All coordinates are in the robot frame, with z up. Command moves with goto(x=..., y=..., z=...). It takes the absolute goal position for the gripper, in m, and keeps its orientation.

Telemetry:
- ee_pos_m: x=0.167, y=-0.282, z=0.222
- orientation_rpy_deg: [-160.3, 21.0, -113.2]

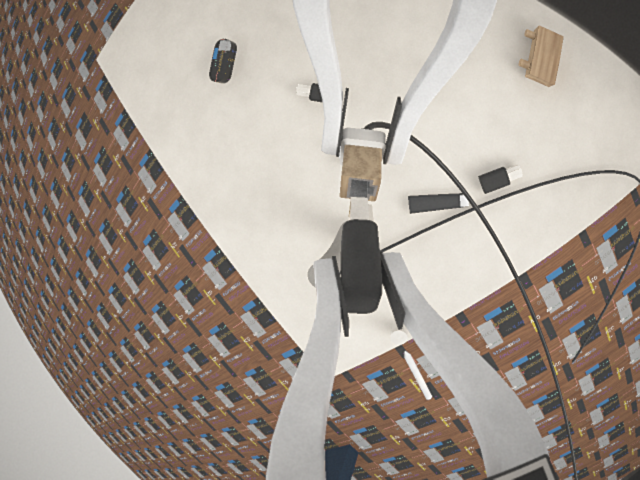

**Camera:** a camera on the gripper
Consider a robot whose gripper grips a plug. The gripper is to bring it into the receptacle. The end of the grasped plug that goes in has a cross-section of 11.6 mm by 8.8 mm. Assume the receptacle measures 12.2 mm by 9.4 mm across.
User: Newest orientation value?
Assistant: [-160.3, 21.0, -113.2]

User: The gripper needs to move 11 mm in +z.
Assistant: goto(x=0.167, y=-0.282, z=0.233)
